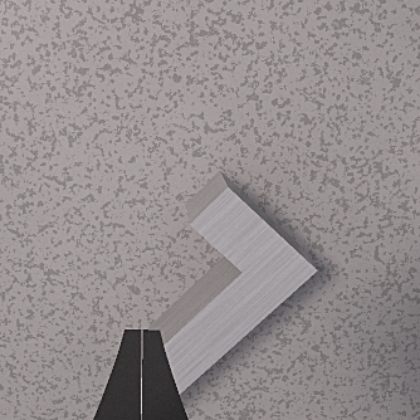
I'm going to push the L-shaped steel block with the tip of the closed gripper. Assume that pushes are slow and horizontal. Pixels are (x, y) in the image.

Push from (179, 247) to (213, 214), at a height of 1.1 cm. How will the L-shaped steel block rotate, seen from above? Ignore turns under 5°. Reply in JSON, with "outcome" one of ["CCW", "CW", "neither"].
{"outcome": "CW"}
